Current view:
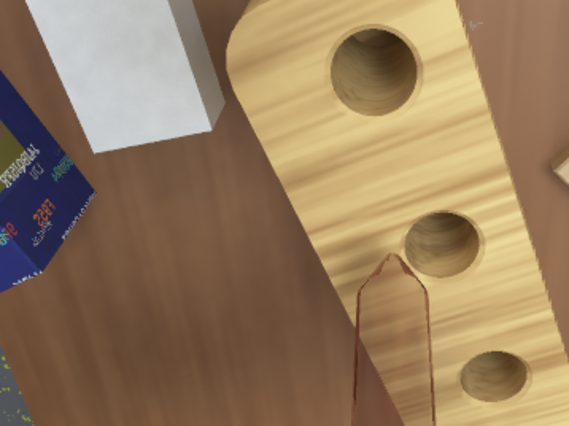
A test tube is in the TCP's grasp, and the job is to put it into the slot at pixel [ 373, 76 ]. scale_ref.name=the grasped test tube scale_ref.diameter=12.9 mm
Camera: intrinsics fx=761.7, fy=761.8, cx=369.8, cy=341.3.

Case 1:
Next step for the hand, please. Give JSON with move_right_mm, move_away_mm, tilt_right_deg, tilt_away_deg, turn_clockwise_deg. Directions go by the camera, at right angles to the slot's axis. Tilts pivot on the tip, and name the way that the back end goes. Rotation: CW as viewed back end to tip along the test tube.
{"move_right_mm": -4.2, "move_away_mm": -30.7, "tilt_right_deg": -1, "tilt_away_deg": -7, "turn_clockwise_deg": 0}
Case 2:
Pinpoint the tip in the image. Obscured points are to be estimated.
(392, 259)
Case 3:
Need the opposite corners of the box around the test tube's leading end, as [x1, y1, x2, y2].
[383, 252, 400, 266]
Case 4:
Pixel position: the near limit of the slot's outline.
(374, 30)
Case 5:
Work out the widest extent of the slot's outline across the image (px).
88 px
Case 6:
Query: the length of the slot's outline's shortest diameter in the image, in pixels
87 px
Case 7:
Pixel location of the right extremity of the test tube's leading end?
(400, 259)
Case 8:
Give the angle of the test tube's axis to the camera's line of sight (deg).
38°
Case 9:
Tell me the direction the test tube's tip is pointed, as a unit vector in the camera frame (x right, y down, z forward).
[0.02, -0.70, 0.71]
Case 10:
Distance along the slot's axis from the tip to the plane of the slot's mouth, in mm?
11 mm
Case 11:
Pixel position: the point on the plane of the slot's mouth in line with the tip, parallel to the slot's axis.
(392, 229)
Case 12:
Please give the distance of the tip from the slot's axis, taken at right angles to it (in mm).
31 mm
